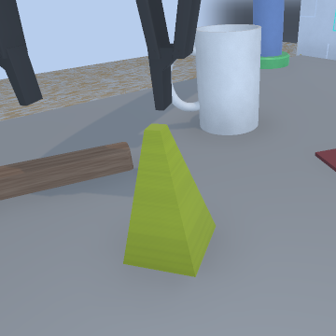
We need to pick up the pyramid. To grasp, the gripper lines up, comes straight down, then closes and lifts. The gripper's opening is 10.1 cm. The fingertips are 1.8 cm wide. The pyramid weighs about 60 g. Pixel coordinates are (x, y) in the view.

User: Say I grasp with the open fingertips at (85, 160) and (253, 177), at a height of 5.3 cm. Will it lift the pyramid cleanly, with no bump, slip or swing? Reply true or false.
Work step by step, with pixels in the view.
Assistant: Way in: clear.
The fingers overlap it by 2.6 cm from their tips.
Width at the pads: 1.9 cm
Once gripped, the pads press on it about 15° from head-on.
Weight: about 60 g
Center of mass: (168, 213), 0.3 cm horizontally from the middle of where it's gripped
The pads can hold that.
Answer: true
